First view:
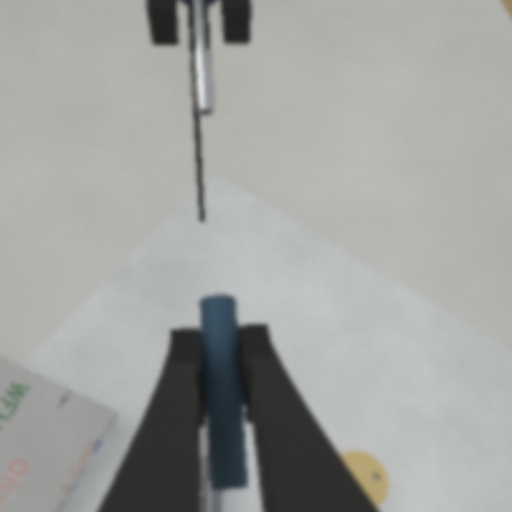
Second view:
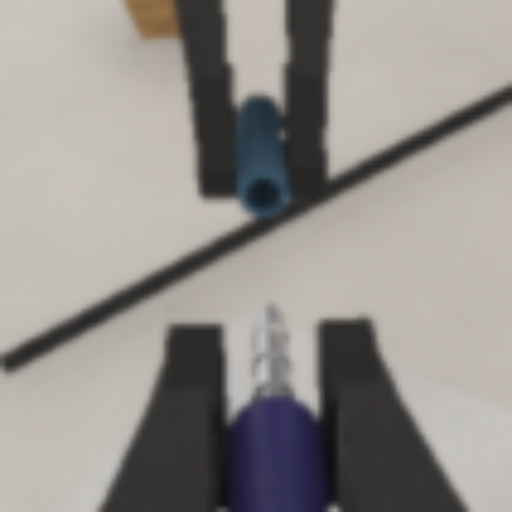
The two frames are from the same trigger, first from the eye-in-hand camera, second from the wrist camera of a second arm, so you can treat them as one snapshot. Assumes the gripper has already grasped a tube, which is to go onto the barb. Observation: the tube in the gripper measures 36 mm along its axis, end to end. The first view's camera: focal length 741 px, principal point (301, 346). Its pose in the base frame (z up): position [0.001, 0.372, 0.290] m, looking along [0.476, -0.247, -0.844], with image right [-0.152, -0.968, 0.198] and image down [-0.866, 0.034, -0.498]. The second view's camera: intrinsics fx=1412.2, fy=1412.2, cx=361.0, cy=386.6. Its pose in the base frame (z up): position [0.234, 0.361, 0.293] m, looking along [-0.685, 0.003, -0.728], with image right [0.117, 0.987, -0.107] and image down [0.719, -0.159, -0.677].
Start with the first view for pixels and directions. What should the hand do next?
It's lined up and straight, so guide it straight on.
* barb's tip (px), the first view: (205, 111)
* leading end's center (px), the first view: (217, 299)
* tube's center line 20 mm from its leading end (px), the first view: (224, 402)
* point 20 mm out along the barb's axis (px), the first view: (211, 205)
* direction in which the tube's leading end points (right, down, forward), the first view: [-0.08, -0.98, 0.19]
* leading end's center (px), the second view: (263, 195)
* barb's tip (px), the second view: (269, 317)
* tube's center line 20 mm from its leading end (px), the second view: (260, 147)
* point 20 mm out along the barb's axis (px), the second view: (265, 249)
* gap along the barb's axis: 39.2 mm
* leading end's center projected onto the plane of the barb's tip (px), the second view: (269, 317)
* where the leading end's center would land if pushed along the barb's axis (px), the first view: (205, 111)
